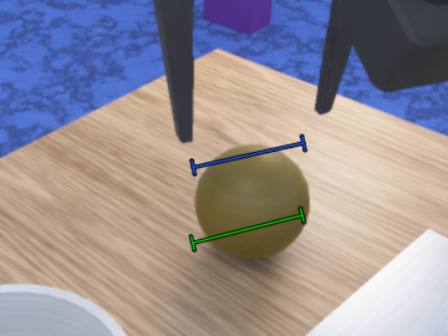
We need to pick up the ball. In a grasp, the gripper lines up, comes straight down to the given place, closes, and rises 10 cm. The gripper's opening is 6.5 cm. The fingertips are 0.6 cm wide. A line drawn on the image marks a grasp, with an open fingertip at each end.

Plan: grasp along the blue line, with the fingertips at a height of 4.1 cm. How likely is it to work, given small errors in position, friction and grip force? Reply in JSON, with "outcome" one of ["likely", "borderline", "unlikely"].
{"outcome": "unlikely"}
